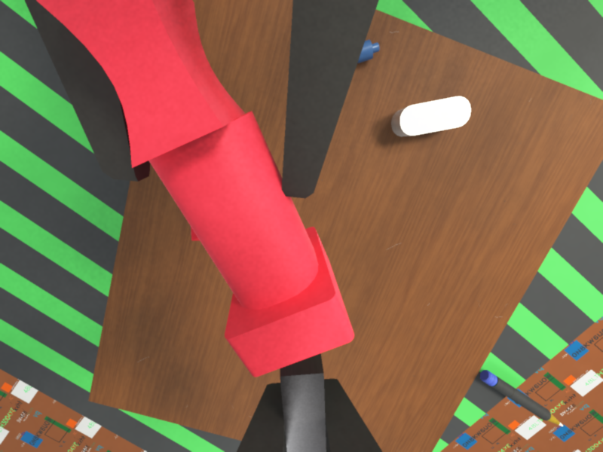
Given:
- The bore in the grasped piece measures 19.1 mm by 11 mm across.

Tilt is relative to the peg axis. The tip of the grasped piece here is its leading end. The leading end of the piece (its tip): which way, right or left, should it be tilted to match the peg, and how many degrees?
Left, 19.7°

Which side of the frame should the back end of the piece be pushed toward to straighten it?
Right

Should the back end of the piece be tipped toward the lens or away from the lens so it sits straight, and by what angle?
Away from the lens, 5.7°

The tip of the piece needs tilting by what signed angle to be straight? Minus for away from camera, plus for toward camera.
+5.7°

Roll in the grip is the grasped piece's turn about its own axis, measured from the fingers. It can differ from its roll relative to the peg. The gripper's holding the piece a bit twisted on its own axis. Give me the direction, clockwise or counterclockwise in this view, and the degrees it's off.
Counterclockwise, 7.8°

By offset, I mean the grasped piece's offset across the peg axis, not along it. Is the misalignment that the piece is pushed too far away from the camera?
No
